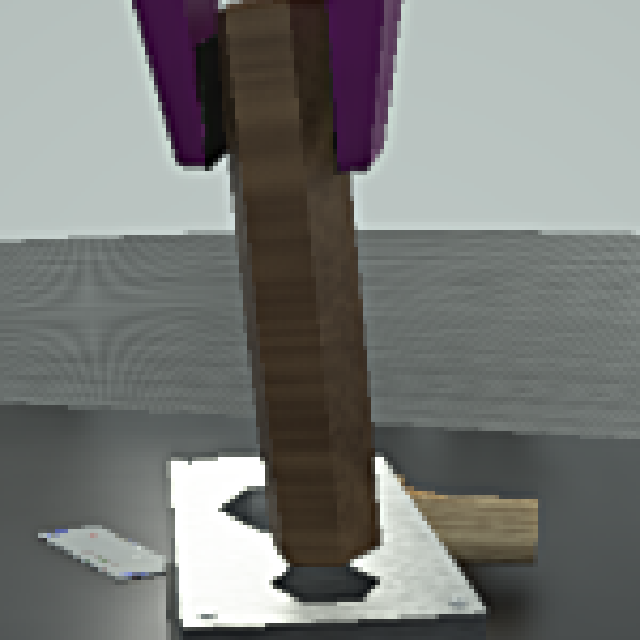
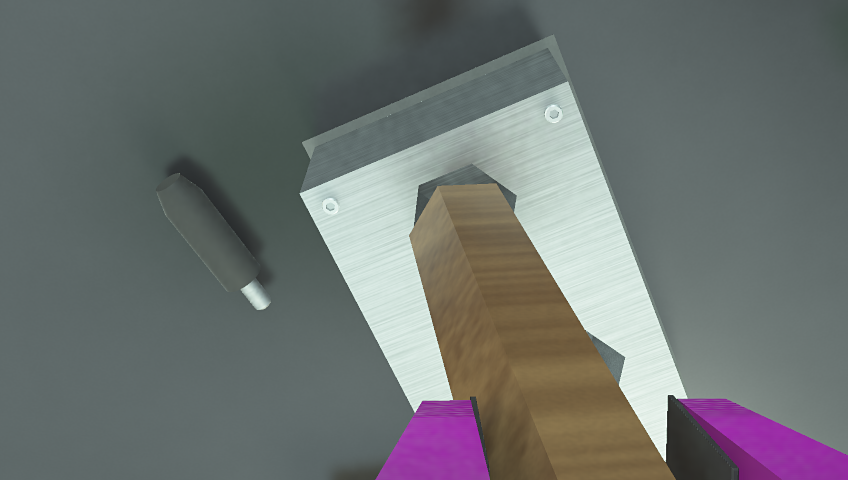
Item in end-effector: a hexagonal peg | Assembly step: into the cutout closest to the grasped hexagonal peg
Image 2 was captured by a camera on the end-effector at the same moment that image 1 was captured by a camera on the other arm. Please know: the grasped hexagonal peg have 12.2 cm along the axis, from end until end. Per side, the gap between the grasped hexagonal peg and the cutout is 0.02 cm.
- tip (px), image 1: [326, 548]
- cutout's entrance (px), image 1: [325, 582]
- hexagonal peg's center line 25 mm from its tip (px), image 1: [315, 445]
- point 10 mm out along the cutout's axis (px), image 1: [326, 542]
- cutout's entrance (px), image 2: [464, 216]
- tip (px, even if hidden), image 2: [465, 230]
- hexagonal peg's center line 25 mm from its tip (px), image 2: [484, 273]
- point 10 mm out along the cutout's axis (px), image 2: [466, 233]
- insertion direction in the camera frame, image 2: [-0.01, -0.41, 0.91]
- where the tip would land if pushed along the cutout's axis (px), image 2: [464, 216]
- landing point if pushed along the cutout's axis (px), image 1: [325, 582]

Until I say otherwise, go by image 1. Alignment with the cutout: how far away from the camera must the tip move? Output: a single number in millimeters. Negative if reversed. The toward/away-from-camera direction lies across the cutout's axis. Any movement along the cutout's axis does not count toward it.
0

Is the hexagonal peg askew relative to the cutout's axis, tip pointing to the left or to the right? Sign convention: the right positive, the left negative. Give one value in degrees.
7

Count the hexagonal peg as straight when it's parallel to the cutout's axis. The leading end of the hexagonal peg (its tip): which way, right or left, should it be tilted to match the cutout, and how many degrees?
Left, 7°

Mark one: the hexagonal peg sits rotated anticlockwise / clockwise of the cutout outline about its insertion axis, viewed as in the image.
clockwise

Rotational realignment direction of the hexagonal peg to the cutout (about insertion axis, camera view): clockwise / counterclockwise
counterclockwise

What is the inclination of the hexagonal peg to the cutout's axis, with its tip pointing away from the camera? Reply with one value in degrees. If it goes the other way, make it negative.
1

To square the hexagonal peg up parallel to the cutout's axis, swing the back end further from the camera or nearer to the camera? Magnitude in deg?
1 deg further

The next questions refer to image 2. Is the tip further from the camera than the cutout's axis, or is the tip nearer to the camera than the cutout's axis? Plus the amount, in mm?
0 mm

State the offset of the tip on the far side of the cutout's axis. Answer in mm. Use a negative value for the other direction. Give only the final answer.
0
